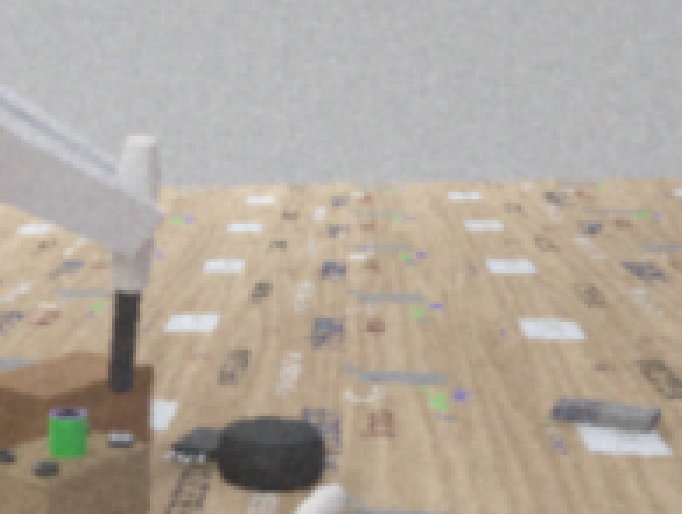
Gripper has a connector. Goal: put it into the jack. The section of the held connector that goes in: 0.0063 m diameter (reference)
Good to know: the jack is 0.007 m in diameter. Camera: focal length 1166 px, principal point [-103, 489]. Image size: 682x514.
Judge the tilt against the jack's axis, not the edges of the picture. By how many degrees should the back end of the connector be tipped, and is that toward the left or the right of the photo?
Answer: 3.3°, toward the left.

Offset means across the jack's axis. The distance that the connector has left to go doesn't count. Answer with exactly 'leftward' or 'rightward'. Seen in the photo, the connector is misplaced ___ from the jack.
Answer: rightward

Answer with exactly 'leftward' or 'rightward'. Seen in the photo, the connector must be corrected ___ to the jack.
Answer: leftward

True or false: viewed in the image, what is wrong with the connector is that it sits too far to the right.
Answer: True

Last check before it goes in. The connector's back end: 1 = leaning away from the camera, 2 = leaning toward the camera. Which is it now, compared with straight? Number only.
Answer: 2
